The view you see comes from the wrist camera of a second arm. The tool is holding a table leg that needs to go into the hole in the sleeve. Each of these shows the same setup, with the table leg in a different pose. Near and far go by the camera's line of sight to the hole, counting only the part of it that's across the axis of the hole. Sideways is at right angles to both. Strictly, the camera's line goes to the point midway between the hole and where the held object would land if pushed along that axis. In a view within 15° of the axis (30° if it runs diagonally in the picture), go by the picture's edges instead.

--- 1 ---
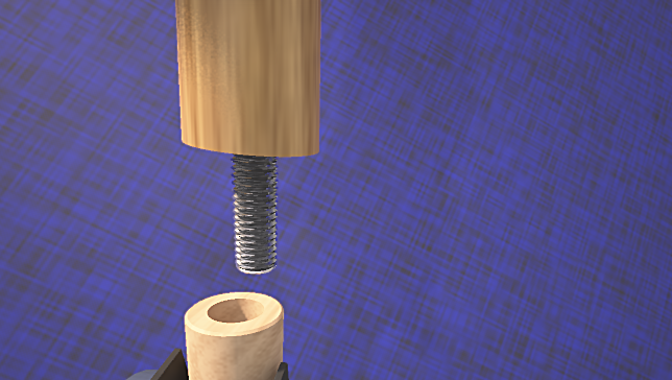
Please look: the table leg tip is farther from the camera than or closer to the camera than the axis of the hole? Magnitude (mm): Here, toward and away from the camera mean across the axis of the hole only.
Farther, 10.8 mm
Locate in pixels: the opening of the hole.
(236, 309)
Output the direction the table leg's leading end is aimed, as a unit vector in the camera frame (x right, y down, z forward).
[-0.11, 0.90, 0.42]

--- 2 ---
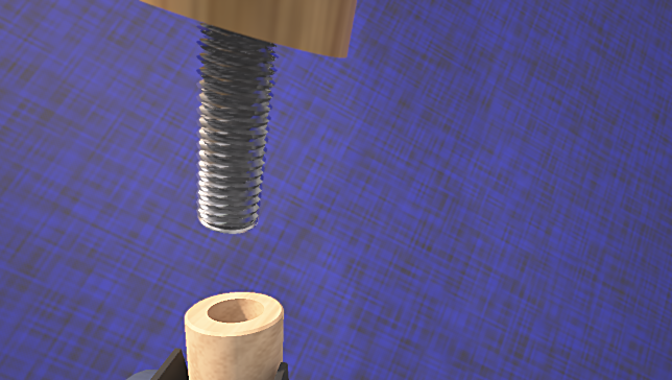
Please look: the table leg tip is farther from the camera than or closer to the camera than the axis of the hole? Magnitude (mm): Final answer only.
Closer, 5.0 mm
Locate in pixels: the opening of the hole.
(236, 309)
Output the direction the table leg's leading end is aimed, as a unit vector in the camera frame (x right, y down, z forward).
[-0.27, 0.79, 0.55]

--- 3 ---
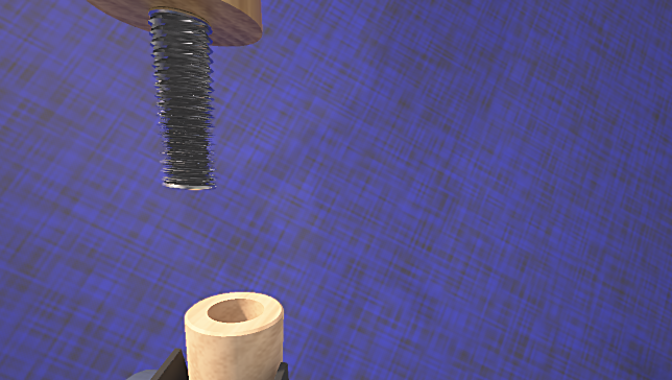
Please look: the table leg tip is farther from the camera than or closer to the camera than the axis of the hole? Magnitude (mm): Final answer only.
Farther, 5.4 mm
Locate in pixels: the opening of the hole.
(236, 309)
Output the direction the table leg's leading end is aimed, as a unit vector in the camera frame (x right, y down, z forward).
[-0.08, 0.96, 0.28]
